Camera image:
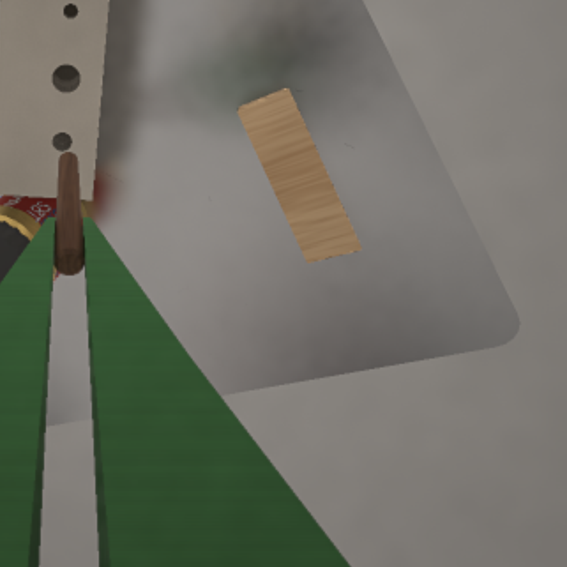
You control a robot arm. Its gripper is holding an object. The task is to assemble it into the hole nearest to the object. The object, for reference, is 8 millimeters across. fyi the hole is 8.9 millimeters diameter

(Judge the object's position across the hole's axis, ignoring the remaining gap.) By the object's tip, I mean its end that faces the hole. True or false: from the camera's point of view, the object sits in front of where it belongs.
False
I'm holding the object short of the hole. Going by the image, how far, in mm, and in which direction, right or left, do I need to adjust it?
3 mm, left
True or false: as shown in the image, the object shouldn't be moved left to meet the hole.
False
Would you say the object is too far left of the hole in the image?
No
